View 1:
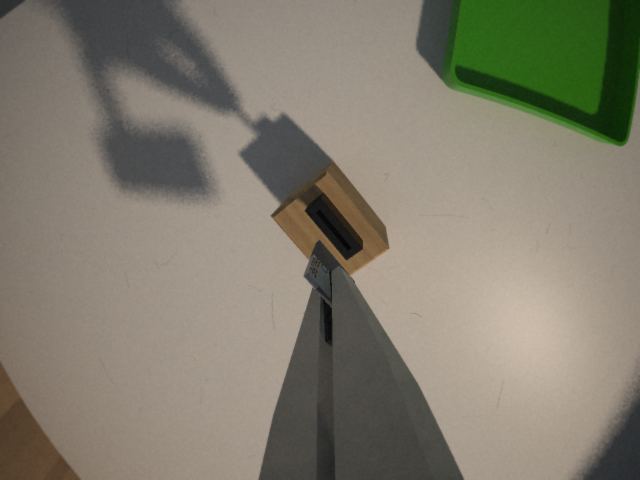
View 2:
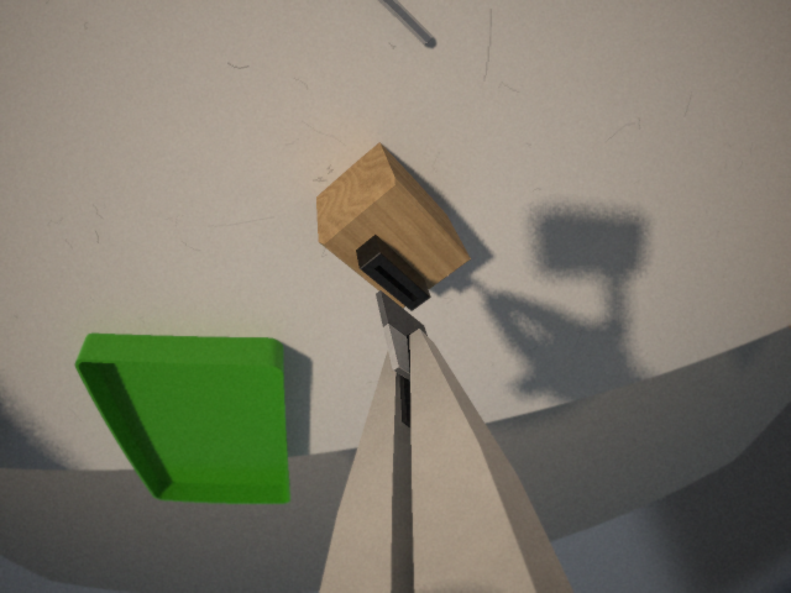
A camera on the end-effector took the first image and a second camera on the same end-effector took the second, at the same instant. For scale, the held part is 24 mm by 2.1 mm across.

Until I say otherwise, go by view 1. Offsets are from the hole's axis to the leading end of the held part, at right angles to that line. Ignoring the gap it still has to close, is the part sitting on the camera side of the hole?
No
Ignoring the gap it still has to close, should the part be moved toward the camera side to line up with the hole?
Yes
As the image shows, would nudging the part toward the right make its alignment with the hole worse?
Yes
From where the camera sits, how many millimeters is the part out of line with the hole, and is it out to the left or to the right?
4.0 mm, to the right
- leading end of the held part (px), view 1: [335, 262]
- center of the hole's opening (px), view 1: [333, 230]
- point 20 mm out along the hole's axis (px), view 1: [329, 245]
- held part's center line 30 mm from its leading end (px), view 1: [328, 297]
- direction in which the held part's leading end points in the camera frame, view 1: [0.12, -0.35, 0.93]
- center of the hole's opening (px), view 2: [397, 284]
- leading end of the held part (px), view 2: [401, 310]
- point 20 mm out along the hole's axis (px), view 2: [407, 320]
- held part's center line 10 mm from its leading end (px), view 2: [406, 331]
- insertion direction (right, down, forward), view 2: [-0.18, -0.65, 0.74]
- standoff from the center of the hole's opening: 21.7 mm
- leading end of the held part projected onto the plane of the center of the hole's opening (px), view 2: [390, 271]
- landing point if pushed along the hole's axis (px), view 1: [339, 243]
